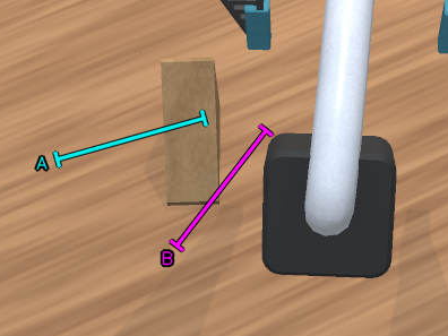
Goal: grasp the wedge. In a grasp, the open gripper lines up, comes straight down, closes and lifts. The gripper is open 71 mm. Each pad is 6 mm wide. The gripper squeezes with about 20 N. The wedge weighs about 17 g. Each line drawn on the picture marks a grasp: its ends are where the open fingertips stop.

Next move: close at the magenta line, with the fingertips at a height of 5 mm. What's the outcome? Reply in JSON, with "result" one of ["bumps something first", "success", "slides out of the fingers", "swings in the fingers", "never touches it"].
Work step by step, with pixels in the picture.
Open fingertips: (176, 245) and (265, 130)
Way in: clear.
The fingers overlap it by 3 mm from their tips.
They meet a corner or a slope.
That's too steep for friction to hold.
Answer: {"result": "slides out of the fingers"}
